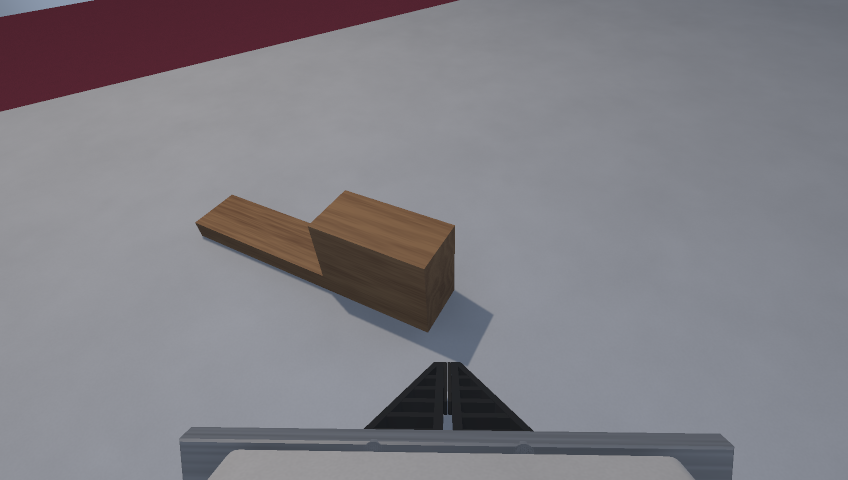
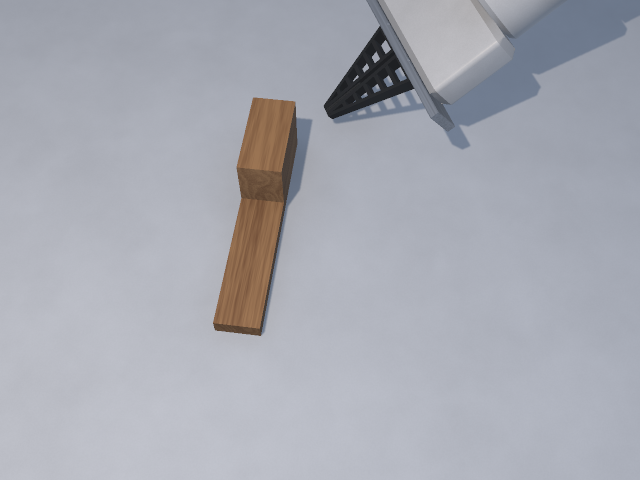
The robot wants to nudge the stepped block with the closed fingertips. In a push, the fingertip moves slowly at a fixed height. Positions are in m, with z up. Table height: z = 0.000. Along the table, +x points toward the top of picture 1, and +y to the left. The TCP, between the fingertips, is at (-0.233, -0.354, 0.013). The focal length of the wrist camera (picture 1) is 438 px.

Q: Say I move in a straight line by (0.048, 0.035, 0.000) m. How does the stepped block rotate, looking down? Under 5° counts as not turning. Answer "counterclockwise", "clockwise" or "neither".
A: counterclockwise

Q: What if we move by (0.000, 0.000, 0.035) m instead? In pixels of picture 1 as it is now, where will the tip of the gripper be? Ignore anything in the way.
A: (446, 313)
